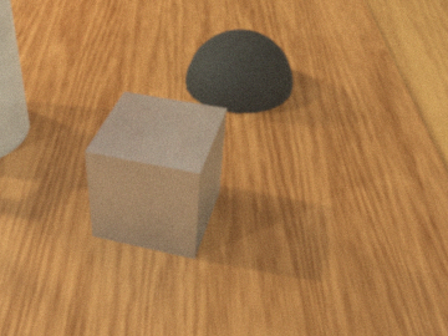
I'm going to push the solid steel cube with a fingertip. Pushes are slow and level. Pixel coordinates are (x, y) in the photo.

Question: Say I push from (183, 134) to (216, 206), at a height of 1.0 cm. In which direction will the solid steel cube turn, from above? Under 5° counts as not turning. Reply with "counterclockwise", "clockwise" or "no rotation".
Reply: clockwise
